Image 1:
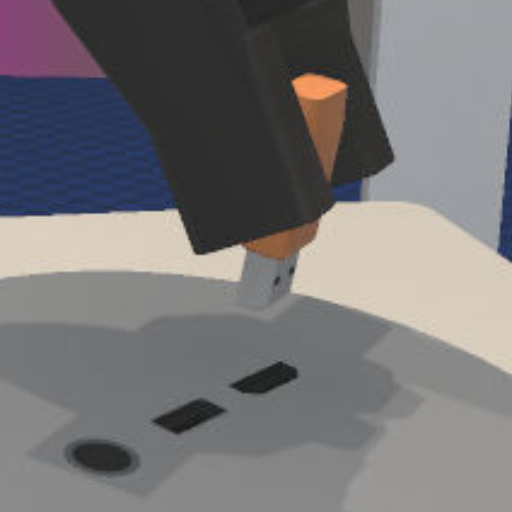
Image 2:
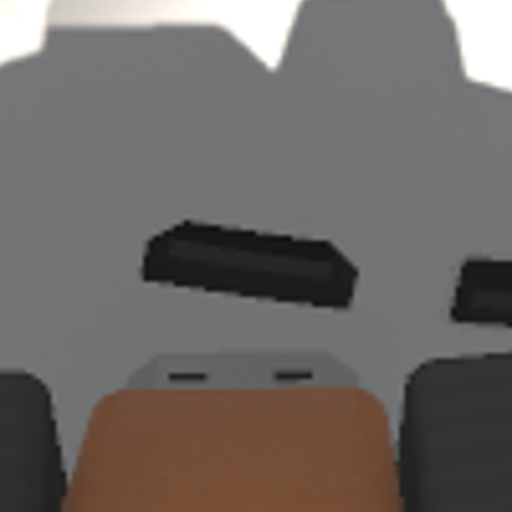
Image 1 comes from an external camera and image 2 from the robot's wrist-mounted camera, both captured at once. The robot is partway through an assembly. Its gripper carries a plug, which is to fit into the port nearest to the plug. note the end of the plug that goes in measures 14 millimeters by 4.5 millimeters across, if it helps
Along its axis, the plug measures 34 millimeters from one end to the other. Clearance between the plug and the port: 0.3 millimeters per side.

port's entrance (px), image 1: (267, 379)
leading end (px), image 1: (265, 296)
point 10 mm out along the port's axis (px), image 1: (279, 320)
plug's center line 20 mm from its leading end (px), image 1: (293, 174)
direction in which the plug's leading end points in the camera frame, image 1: [-0.20, 0.91, 0.36]
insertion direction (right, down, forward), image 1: [-0.16, 0.91, 0.39]
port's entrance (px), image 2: (251, 264)
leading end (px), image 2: (243, 381)
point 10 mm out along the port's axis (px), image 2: (255, 319)
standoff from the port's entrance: 12.7 mm
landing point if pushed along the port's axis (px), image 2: (240, 305)
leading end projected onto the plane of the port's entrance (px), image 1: (250, 371)

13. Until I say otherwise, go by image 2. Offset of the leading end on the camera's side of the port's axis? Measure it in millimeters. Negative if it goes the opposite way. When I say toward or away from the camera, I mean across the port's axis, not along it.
-3.2

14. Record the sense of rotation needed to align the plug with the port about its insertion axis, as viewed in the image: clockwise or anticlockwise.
clockwise

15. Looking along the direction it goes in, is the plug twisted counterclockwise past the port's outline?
Yes.

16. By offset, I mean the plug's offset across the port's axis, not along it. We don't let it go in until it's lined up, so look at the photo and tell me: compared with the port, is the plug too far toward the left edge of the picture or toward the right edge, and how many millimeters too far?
Toward the left edge, 0.9 mm

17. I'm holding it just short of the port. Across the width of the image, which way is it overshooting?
To the left.

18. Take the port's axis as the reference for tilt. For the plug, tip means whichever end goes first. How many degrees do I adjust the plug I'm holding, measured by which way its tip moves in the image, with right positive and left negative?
-2°

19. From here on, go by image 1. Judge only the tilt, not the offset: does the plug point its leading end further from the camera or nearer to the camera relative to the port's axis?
nearer

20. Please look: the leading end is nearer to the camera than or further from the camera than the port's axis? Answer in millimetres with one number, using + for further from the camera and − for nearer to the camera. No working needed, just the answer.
+1.8

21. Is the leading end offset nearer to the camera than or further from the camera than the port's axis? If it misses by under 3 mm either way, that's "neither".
neither
